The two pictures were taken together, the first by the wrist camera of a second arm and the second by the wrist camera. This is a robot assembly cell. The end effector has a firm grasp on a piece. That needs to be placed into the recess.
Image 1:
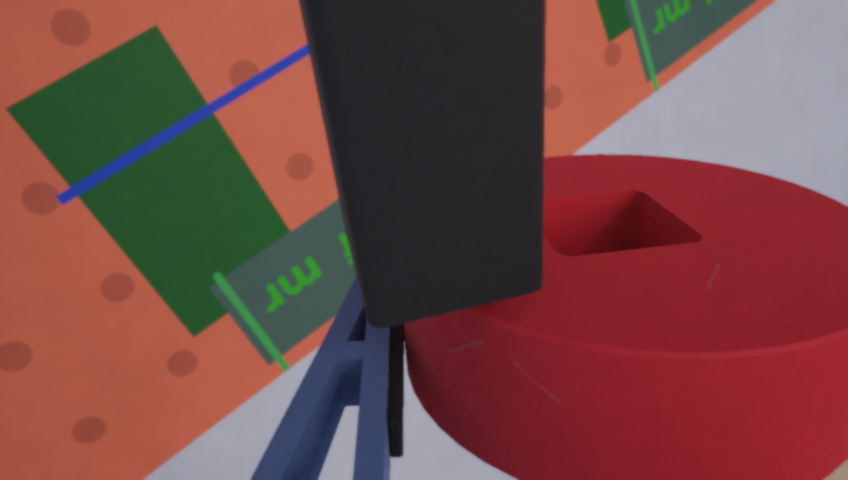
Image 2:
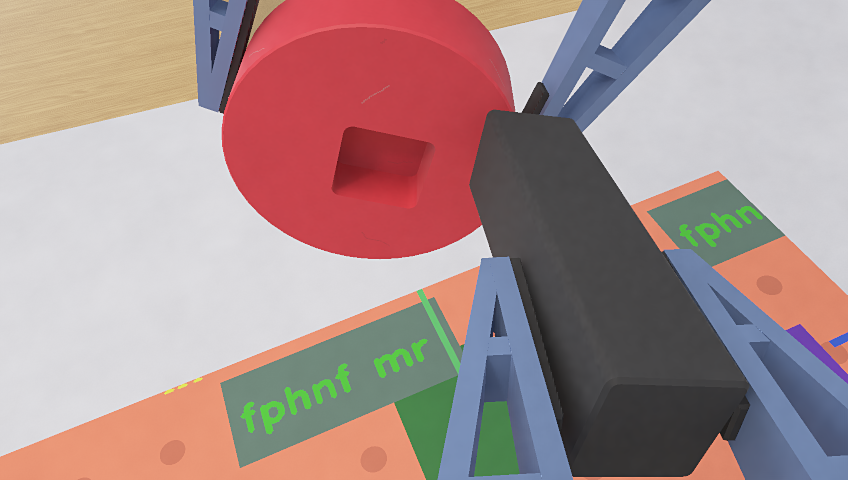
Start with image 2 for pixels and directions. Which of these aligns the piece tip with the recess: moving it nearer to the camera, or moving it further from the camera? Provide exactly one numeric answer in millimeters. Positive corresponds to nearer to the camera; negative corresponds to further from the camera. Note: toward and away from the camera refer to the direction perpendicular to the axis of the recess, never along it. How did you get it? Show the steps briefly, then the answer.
Image 2: tip at (520, 153), recess at (382, 169)
Image 1: tip at (437, 261), recess at (604, 219)
Let g be the gap along the axis, d the offset away from image 2's camera, and s the offset to the right in image 2
s ≈ 25.4 mm
In image 2 it looks -4.8 mm out along the axis: 0.65 g + 0.75 d - 0.12 s = -4.8
In image 1 it looks -5.0 mm out along the axis: 0.92 g + 0.29 d - 0.26 s = -5.0
Solving: g = 3.4 mm, d = -5.3 mm
Final answer: -5.3
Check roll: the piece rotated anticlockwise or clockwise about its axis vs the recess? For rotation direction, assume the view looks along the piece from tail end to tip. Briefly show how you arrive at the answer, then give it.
Across its tip, its midline runs from (479, 149) to (560, 157)
Matched to the recess, that would run from (480, 147) to (559, 160)
So it's rolled about 4° anticlockwise
Final answer: anticlockwise
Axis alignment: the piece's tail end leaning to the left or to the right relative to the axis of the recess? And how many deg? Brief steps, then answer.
Tip at (520, 153)
50 mm back along its center line: (619, 361)
If it were straight, that would be at (558, 404)
The difference has a component of 54.5 px to the right
At about 8.27 px/mm, that's 54.5 / 8.27 = 6.6 mm
Its tail end leans asin(6.6 / 50) = 8° that way, so its tip points to the left
Final answer: 8 degrees right
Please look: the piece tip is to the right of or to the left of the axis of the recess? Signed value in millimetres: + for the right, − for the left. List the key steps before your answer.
Tip at (520, 153), recess at (382, 169)
Gap along the axis ≈ 3.4 mm
Pushed straight in, it lands at (518, 142)
Its miss has a component of 137.4 px to the right
Scale that way ≈ 5.4 px/mm
Offset = 137.4 / 5.4 = 25.4 mm
Final answer: 25.4
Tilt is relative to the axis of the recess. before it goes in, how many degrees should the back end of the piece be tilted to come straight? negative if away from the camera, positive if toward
-9°
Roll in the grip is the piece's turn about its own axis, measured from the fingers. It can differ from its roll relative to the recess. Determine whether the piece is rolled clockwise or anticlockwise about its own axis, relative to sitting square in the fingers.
clockwise
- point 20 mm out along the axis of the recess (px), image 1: (616, 50)
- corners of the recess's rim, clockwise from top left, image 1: (516, 202), (640, 189), (709, 240), (561, 257)
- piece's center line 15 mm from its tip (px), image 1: (423, 121)
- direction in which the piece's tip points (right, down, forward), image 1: [0.10, 0.81, 0.58]
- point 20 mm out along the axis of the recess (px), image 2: (376, 247)
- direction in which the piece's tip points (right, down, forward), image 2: [-0.12, -0.59, 0.80]
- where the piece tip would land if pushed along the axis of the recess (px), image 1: (439, 291)
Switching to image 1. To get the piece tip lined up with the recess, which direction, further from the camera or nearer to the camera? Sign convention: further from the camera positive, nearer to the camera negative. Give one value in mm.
19.0
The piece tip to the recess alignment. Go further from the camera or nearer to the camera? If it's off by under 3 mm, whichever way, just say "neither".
further
